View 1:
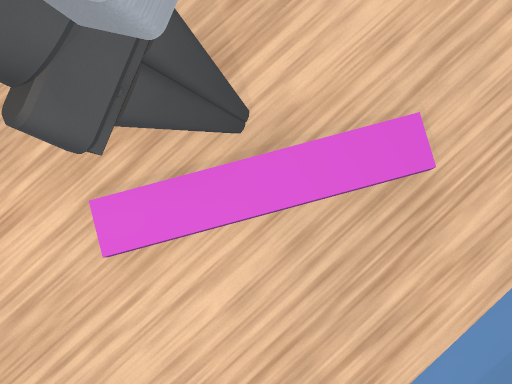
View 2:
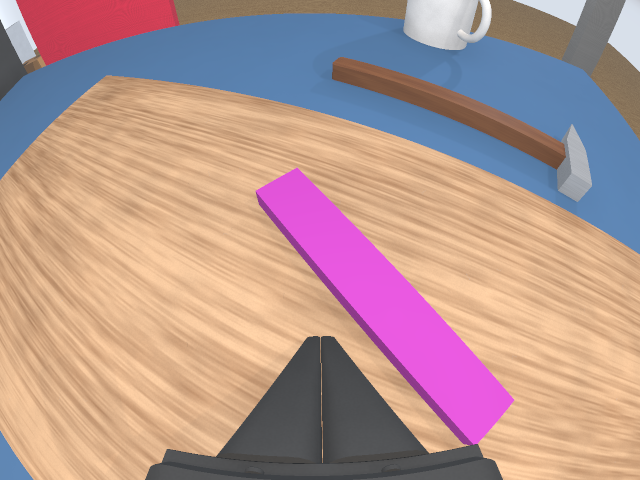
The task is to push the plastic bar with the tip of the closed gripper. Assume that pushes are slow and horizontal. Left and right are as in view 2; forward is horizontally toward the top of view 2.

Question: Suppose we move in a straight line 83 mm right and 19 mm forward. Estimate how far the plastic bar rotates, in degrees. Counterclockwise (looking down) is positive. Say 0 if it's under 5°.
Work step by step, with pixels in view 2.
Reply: The push goes from (320, 339) to (483, 293).
In view 2, it goes mostly right.
The center of mass is at (375, 294).
The push's line passes below the center of mass.
Pushing right, below the center of mass, turns it counterclockwise.
Answer: 35
